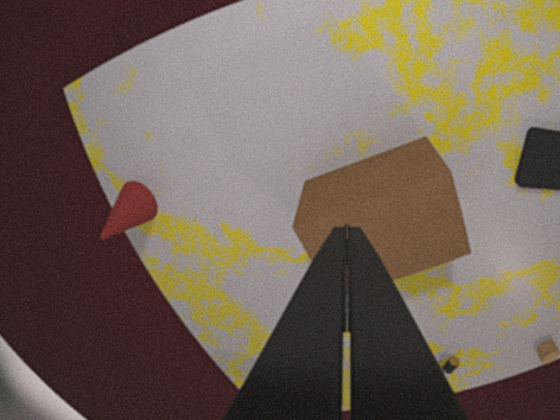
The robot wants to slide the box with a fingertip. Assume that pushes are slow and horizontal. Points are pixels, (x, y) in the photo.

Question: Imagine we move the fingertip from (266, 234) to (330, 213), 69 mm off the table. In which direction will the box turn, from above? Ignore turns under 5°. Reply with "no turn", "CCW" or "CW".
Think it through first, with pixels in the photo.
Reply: In the photo, it goes mostly right.
The center of mass is at (382, 215). Projected to the push's height, it's at (385, 230).
The push's line passes above the center of mass.
Pushing right, above the center of mass, turns it clockwise.
Answer: CW
